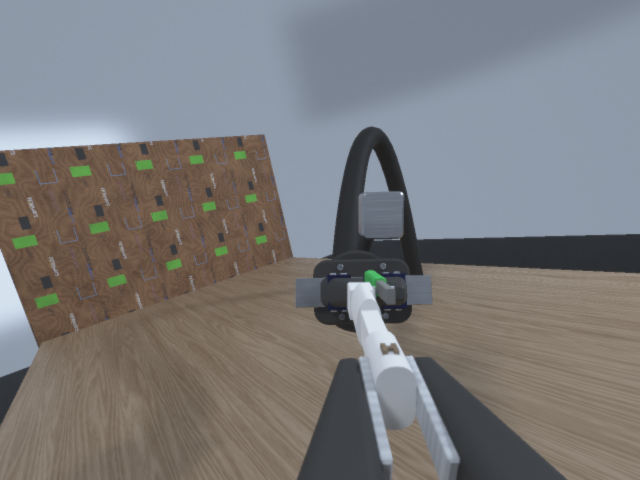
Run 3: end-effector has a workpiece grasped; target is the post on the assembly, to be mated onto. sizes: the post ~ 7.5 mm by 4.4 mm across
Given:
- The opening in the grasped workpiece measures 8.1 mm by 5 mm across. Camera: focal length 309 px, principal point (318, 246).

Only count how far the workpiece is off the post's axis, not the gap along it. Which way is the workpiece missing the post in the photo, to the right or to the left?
It's missing it to the left.
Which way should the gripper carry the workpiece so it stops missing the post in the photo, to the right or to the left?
It should carry it to the right.
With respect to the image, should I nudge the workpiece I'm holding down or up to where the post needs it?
down
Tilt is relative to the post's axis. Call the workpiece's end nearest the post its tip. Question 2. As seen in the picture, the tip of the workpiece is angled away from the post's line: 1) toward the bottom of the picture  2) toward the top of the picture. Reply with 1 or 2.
2
